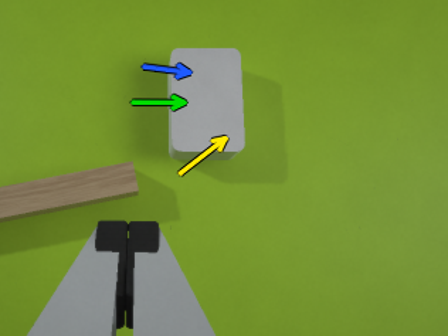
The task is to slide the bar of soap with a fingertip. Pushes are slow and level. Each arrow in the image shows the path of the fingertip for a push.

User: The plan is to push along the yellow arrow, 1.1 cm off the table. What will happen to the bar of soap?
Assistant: It slides, and turns counterclockwise by about 15° (seen from above).

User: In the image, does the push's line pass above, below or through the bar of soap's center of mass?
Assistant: Below it

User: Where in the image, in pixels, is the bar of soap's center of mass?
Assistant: [203, 104]

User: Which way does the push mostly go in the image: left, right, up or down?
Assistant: right

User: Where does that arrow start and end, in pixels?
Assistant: From [180, 173] to [225, 138]
